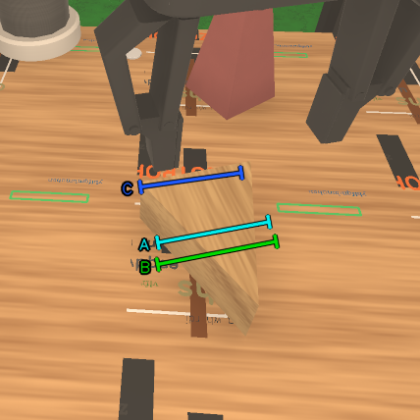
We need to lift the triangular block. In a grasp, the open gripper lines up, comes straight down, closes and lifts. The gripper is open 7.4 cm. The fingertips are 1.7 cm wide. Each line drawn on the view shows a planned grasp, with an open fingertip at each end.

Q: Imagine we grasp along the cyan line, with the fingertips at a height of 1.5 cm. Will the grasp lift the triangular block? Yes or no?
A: Yes
